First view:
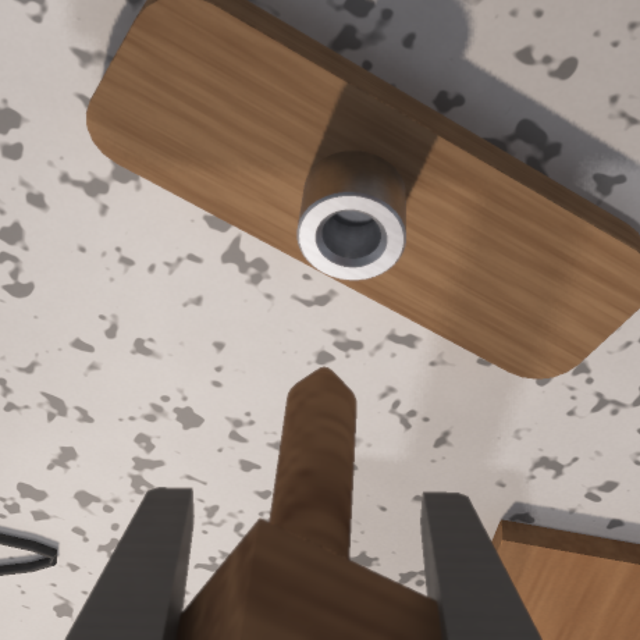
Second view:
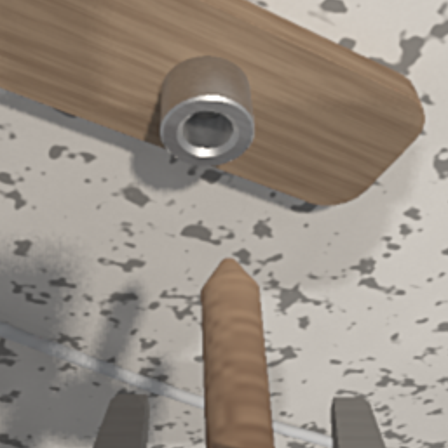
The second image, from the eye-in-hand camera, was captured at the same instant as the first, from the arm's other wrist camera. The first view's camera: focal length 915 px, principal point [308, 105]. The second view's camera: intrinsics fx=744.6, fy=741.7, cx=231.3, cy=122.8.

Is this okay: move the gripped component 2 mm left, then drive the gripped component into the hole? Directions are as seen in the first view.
Not yet. That move goes the wrong way. Swing the gripped component's tail end 3° away from the camera, pivoting on its leading end. Shift the gripped component 2 mm right. Then slide it straight in.
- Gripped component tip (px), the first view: [324, 373]
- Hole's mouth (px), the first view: [351, 239]
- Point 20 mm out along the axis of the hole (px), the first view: [343, 340]
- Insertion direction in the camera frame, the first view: [0.09, -0.49, 0.87]
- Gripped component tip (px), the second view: [228, 262]
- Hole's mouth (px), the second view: [207, 134]
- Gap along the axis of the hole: 26 mm
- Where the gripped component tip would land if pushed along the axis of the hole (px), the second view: [219, 135]
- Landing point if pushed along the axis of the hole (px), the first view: [337, 236]

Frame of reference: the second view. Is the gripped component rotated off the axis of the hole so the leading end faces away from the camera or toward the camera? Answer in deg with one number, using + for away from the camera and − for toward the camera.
-3

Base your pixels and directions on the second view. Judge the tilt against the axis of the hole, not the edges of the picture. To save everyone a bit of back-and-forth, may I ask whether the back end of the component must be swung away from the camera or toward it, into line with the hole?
Toward
